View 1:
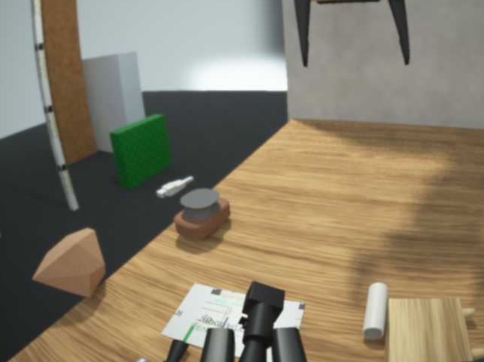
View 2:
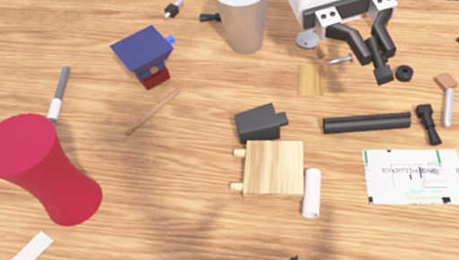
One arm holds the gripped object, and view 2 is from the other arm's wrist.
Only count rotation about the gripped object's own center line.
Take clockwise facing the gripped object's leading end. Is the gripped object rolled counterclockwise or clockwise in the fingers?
counterclockwise
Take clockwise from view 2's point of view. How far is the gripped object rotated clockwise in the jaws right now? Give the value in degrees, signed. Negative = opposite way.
-19
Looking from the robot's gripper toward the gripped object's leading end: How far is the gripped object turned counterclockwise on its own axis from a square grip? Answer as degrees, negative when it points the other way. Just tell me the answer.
-19
